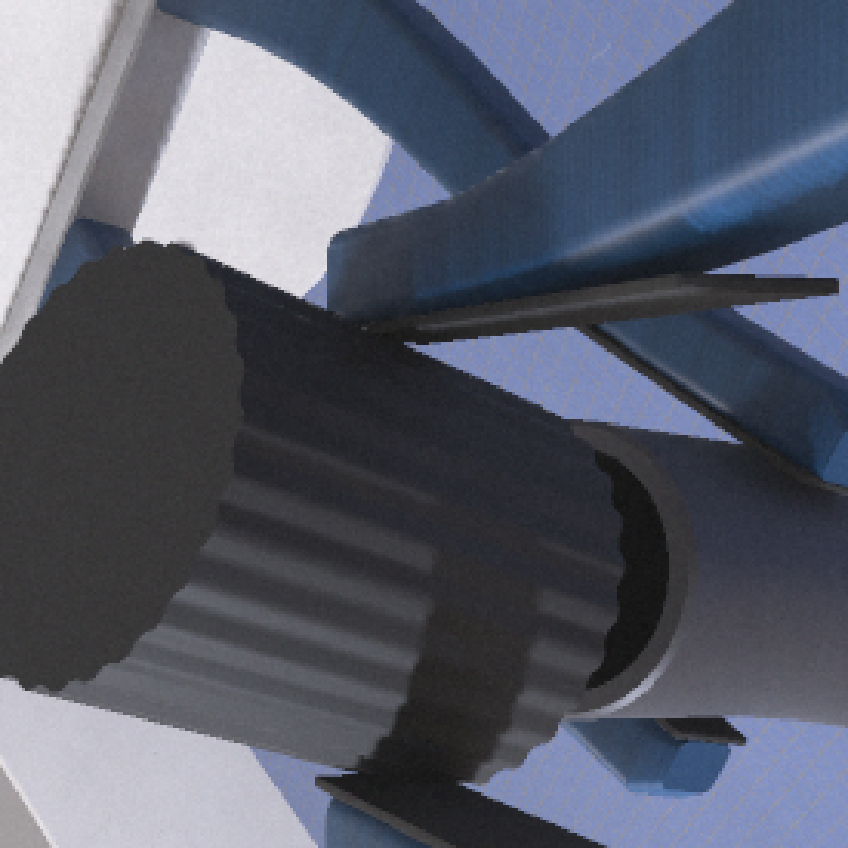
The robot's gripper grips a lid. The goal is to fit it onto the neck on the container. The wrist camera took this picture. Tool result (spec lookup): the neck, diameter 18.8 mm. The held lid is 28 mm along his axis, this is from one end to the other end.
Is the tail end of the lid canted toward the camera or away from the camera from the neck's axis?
Away
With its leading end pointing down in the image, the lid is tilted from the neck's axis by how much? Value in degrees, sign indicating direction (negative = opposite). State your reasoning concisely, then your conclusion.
Leading end at x=461, y=590
20 mm back along its center line: x=207, y=502
If it were straight, that would be at x=212, y=577
The difference has a component of 74.9 px up in the image
At about 19.05 px/mm, that's 74.9 / 19.05 = 3.9 mm
Its tail end leans asin(3.9 / 20) = 11° that way, so its leading end points down in the image
Answer: 11
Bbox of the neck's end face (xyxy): [450, 419, 692, 719]
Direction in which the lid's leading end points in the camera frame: [0.75, 0.29, 0.59]
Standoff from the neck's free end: 9.8 mm
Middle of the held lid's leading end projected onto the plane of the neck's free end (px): x=564, y=595
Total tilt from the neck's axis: 12 degrees
